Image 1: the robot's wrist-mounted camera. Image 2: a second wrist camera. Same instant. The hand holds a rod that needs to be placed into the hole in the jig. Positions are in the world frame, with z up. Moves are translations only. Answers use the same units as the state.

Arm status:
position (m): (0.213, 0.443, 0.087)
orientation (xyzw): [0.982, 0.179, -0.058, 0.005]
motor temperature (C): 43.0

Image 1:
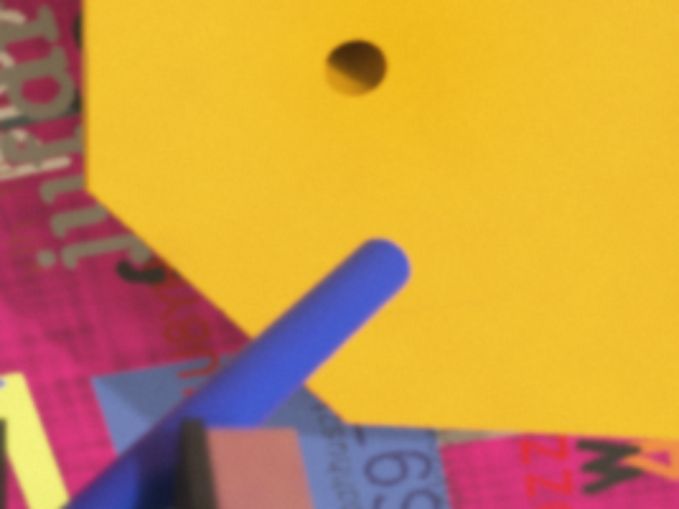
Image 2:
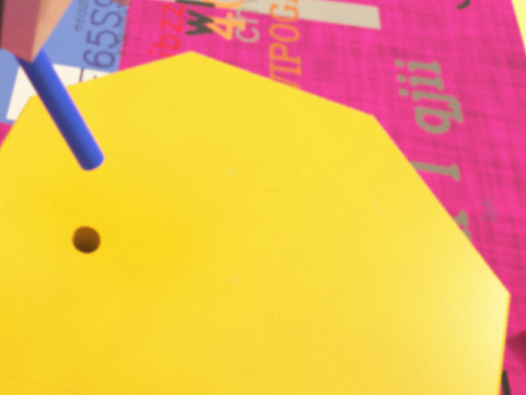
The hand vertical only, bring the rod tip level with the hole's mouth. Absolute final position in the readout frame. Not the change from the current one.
(0.213, 0.443, 0.056)
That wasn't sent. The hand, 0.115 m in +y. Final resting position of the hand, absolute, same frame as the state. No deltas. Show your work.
Now at (0.213, 0.443, 0.087)
Move by (0.000, 0.115, 0.000)
x: 0.213 + 0.000 = 0.213
y: 0.443 + 0.115 = 0.558
z: 0.087 + 0.000 = 0.087
So: (0.213, 0.558, 0.087)
